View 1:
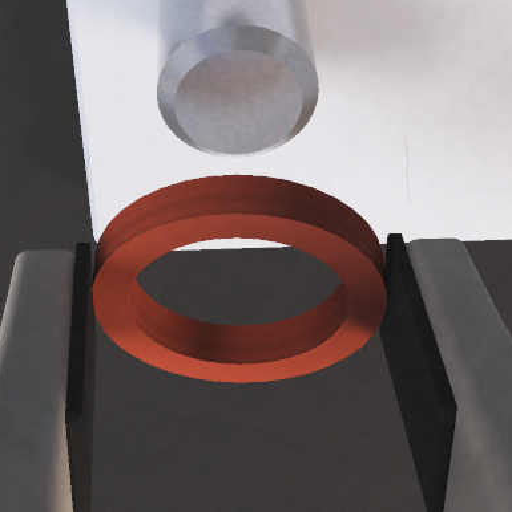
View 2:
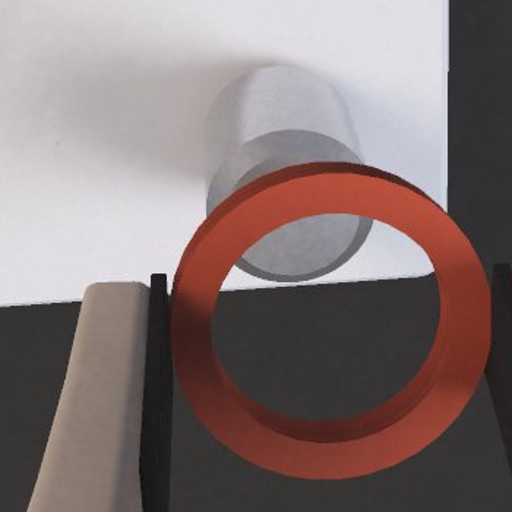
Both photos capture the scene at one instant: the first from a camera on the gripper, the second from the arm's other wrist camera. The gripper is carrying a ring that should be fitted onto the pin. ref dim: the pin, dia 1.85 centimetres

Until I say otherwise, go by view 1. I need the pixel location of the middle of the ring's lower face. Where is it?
(237, 265)

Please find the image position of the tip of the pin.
(238, 103)

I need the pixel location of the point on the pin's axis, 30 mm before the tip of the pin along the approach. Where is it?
(251, 288)

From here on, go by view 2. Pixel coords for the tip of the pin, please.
(292, 216)

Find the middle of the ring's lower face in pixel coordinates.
(324, 312)

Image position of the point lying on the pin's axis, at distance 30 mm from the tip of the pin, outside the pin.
(319, 367)

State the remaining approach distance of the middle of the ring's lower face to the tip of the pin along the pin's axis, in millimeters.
24.4 mm

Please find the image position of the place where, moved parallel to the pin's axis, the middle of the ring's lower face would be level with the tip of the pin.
(301, 196)

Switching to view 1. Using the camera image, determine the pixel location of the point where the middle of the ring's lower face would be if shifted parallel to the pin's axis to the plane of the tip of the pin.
(228, 120)

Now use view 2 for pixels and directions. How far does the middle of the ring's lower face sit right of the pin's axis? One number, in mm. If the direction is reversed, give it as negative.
+1.4

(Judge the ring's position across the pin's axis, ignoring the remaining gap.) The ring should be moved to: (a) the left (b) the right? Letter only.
a

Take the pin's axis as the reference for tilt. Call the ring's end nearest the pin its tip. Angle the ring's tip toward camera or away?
toward

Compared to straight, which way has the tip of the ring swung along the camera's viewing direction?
Away from the camera

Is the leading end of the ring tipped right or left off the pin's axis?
Left

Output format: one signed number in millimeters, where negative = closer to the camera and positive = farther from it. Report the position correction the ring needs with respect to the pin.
2.1

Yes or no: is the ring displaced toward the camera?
Yes

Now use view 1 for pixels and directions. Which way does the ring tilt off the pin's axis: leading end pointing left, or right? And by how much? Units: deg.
Right, 3°

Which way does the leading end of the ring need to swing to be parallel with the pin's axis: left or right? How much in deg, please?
Left, 3°
